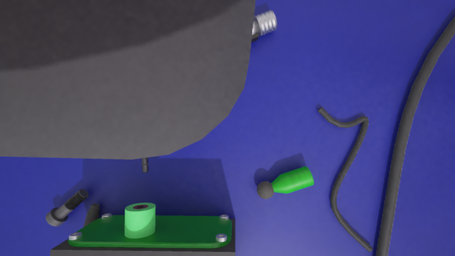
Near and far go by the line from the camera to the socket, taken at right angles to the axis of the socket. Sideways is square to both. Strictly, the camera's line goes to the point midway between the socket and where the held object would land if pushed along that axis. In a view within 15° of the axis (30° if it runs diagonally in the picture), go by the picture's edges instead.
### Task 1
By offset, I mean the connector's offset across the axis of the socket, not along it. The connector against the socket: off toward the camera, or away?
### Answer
toward the camera

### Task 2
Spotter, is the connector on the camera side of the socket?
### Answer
Yes

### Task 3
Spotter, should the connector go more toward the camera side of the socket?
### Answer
No

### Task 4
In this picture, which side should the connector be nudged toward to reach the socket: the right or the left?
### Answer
It should be nudged toward the left.

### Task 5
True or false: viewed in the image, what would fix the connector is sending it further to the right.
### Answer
False
